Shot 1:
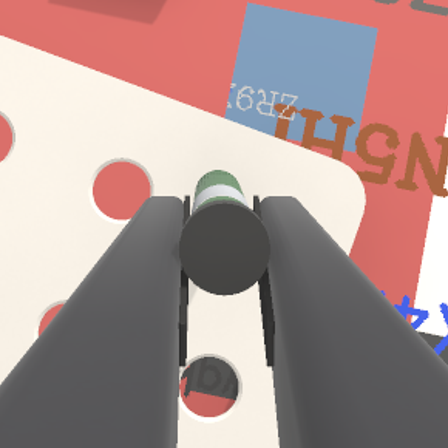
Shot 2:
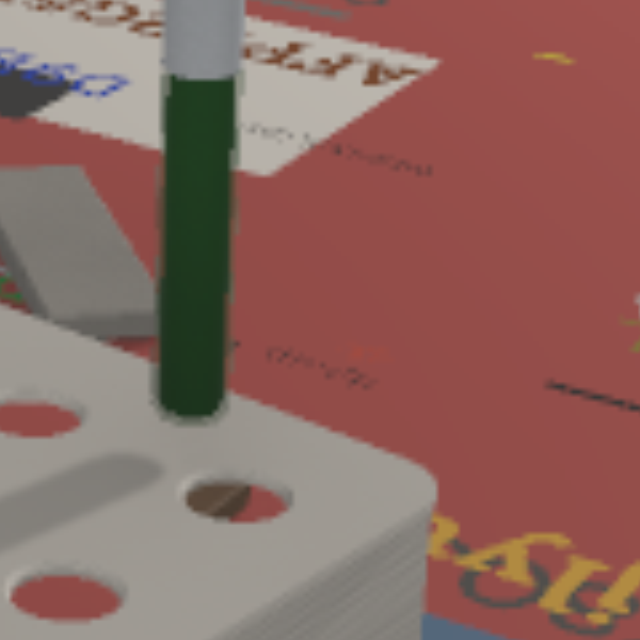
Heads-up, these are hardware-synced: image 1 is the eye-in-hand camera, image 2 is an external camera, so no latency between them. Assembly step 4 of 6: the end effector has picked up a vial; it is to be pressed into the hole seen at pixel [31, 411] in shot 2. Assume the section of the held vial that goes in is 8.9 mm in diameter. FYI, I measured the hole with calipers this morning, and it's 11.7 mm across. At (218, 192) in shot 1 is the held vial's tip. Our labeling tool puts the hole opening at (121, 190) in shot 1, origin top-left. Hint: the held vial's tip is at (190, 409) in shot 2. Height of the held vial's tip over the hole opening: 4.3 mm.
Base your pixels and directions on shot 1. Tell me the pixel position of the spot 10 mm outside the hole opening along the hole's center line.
(117, 190)

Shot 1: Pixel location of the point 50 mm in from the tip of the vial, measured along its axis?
(220, 217)

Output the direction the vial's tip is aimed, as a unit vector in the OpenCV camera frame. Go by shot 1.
[0.00, 0.05, 1.00]

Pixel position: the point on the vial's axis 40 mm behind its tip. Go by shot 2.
(201, 90)

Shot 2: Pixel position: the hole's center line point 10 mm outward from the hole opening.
(35, 333)

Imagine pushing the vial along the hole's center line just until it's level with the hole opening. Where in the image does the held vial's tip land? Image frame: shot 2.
(188, 443)

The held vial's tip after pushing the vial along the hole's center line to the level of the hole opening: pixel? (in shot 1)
(217, 192)

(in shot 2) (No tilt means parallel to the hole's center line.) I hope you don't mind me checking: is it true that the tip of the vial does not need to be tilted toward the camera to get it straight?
No

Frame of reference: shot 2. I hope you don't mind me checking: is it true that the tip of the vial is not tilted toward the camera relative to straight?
Yes

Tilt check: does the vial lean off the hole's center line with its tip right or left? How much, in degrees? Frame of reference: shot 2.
Right, 1°

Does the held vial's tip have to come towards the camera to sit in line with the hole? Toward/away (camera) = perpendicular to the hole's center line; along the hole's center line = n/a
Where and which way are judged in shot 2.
No

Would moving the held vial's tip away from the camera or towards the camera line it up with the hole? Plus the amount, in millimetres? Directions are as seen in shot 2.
Away, 6.0 mm
